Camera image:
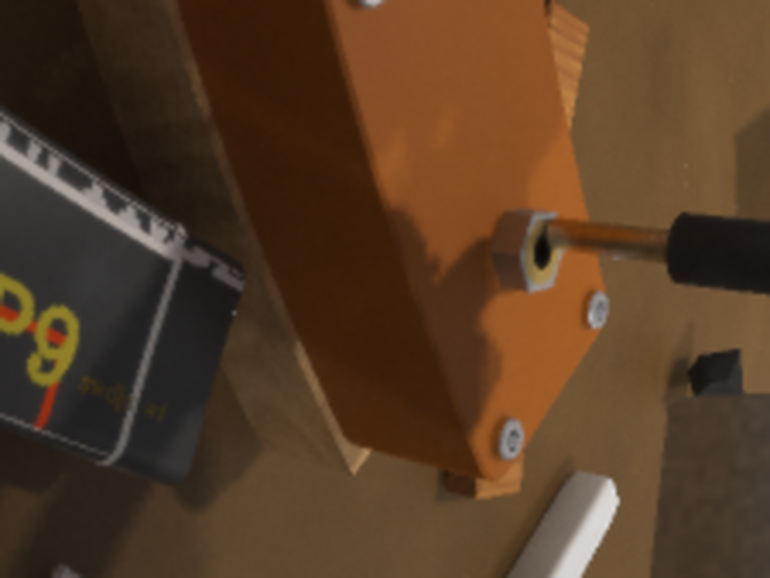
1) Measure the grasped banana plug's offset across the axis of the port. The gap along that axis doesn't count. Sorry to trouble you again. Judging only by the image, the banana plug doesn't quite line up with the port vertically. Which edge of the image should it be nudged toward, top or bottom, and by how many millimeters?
Bottom, 2.4 mm
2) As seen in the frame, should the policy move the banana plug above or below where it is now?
Below
